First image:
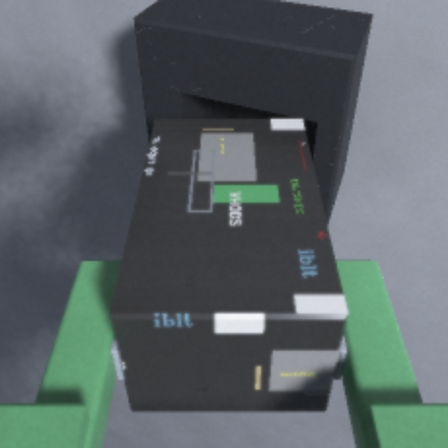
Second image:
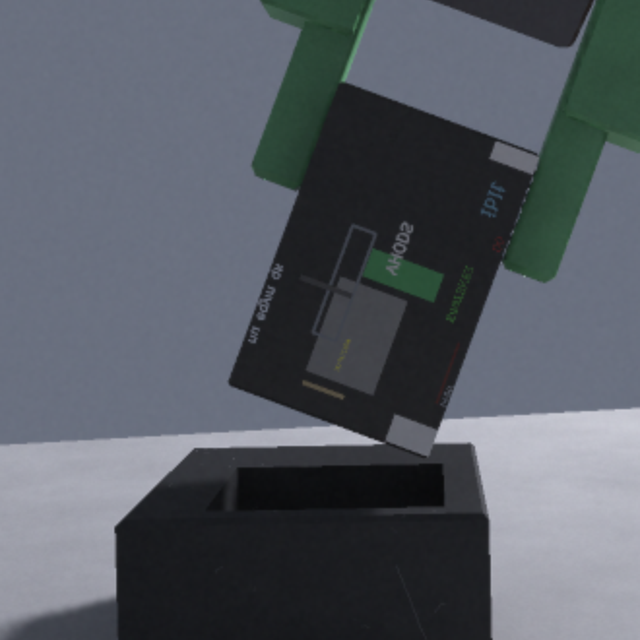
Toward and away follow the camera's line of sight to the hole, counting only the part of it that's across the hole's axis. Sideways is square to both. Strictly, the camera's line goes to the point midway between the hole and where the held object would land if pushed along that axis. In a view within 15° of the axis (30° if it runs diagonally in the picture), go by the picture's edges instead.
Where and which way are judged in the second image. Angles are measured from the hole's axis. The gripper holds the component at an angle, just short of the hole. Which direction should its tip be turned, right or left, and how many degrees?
Right, 22 degrees
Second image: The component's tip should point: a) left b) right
b
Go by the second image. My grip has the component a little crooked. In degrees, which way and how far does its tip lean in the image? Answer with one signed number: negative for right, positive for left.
22°
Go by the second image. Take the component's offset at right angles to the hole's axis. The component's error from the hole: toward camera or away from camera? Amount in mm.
Away from camera, 7.1 mm.
